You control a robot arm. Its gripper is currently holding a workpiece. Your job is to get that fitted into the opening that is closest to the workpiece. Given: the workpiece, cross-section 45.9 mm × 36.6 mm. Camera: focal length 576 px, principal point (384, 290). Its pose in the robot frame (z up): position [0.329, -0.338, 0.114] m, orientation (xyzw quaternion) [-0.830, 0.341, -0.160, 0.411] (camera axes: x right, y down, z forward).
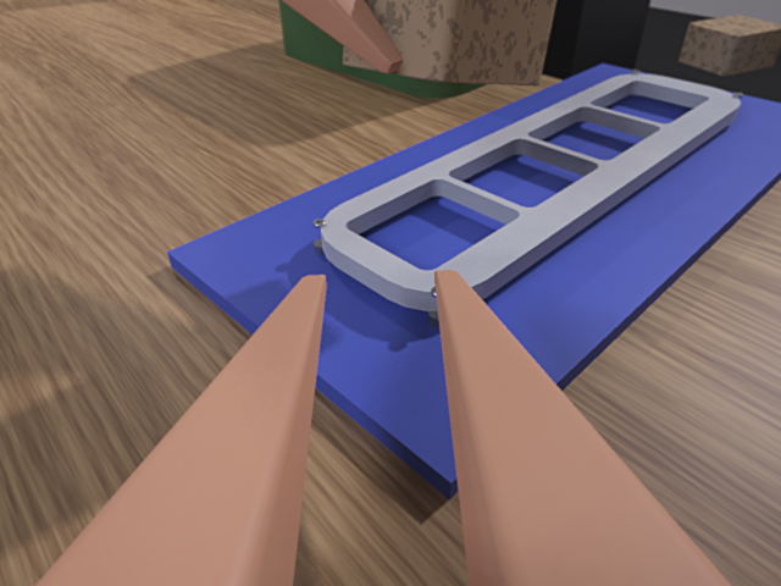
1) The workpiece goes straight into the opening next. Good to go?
Not yet. Swing the workpiece's top 5.6 degrees left and 14.2 degrees closer to the camera, pivoting on its lower end. Shift the workpiece 0.9 mm left and 0.8 mm farther from the camera. Then slide it straight in.
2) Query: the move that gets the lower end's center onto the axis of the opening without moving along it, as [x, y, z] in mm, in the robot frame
[0.0, 1.2, 0.0]
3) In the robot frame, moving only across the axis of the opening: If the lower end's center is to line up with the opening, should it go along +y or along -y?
+y
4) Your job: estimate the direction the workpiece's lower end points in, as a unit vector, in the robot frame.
[-0.25, -0.08, -0.96]
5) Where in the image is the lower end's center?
(443, 75)
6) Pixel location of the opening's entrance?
(433, 219)
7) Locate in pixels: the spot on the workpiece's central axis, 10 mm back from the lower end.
(448, 36)
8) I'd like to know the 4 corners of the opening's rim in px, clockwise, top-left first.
(340, 225), (437, 177), (524, 213), (427, 273)
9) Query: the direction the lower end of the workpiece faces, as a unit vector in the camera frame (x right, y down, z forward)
[-0.11, 0.91, 0.41]
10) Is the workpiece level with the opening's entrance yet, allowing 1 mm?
No
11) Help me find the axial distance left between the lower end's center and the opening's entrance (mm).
46.7
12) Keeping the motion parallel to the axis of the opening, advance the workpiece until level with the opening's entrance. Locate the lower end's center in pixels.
(436, 220)
